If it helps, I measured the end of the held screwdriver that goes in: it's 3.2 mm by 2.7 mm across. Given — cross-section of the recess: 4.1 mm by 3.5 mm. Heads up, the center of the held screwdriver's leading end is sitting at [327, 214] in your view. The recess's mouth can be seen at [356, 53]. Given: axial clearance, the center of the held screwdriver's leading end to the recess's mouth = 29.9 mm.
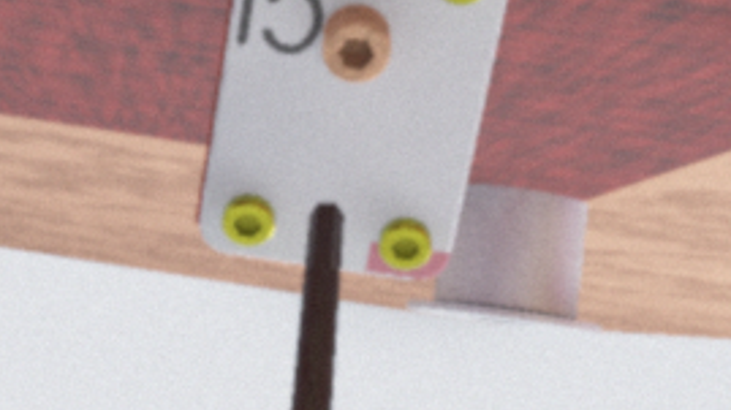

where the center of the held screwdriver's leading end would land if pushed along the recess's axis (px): [336, 61]
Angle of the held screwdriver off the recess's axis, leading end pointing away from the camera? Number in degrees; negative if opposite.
-1
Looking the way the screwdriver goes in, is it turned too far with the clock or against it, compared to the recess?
Against it
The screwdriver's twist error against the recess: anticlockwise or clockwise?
The twist error is anticlockwise.
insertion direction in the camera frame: [-0.01, -0.35, 0.94]
